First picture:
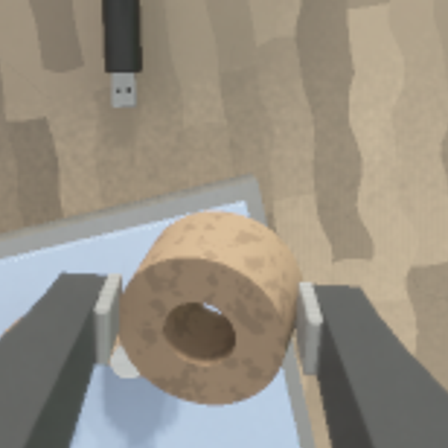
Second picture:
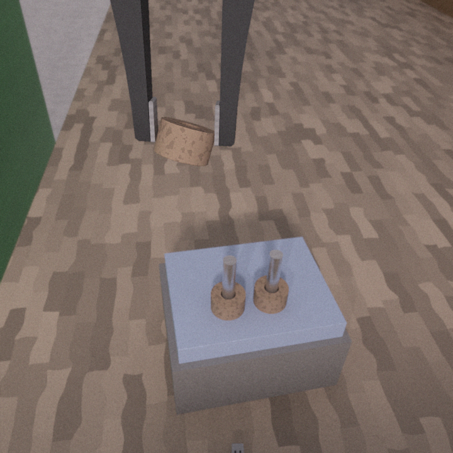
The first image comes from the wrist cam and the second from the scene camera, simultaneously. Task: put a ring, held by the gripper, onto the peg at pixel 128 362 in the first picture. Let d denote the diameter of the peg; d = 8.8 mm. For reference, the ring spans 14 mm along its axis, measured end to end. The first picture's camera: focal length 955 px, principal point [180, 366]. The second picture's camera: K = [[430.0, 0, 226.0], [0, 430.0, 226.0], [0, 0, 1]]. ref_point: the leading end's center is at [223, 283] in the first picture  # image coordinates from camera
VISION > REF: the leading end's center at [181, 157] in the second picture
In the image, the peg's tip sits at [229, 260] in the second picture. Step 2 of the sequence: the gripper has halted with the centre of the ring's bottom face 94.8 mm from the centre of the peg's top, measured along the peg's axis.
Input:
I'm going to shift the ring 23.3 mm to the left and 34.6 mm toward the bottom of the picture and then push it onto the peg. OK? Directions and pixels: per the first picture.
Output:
Not yet. Tilt the ring's rear end 14 degrees to the right and 21 degrees toward the top of the picture, pivoting on its leading end. Then make that move, and push it straight on.
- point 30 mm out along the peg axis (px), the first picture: [115, 393]
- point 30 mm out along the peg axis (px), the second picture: [231, 223]
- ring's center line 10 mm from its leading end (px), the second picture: [186, 134]
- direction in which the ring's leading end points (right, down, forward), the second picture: [-0.27, 0.91, 0.30]
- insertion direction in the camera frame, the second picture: [-0.03, 0.77, 0.64]
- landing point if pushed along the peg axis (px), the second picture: [187, 300]
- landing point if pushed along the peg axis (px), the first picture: [221, 225]
